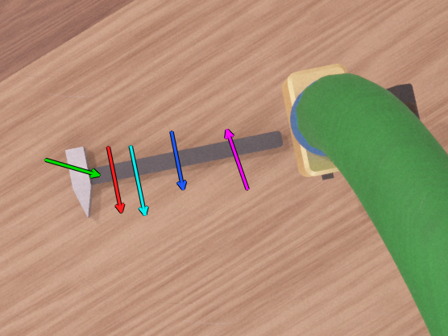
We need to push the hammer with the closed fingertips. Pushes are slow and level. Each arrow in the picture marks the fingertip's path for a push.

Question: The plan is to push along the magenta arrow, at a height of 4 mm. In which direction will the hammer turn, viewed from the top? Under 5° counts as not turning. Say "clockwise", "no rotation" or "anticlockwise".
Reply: anticlockwise
